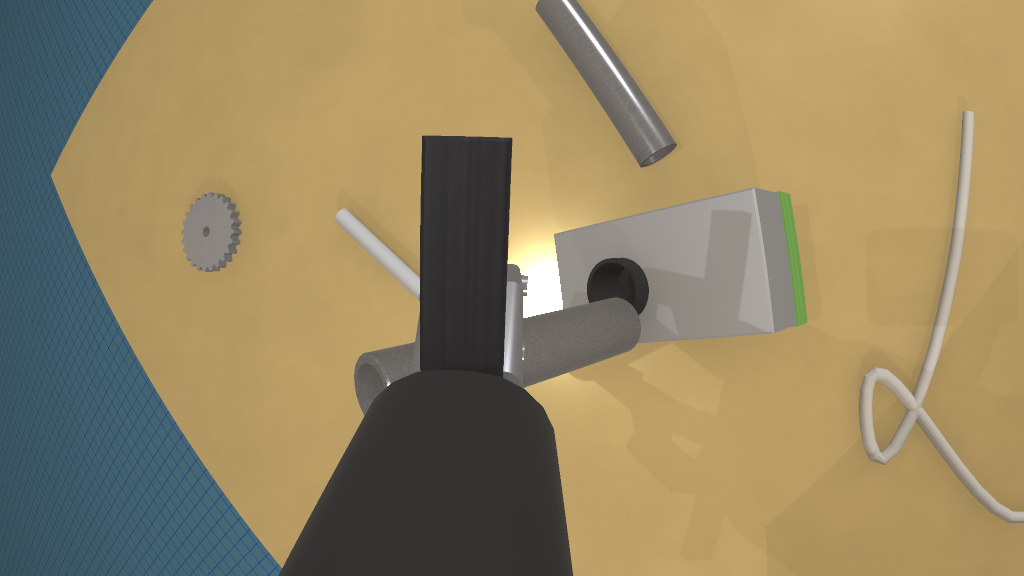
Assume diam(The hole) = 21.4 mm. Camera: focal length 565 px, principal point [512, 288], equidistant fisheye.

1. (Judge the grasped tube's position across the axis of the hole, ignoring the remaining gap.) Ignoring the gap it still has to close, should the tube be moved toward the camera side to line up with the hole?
No

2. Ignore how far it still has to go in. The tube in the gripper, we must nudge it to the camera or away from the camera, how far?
Away from the camera, 3 mm.

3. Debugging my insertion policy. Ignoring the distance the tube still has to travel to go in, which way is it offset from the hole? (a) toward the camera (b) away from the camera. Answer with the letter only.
a

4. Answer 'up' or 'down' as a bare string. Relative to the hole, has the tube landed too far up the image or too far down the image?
down

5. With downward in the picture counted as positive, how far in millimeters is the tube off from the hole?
+13 mm

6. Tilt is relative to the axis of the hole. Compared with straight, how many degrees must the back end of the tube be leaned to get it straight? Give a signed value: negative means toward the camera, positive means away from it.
-2°

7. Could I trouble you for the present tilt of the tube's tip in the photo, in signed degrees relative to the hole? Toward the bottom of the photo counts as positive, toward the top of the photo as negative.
-4°

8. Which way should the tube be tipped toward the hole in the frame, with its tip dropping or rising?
dropping
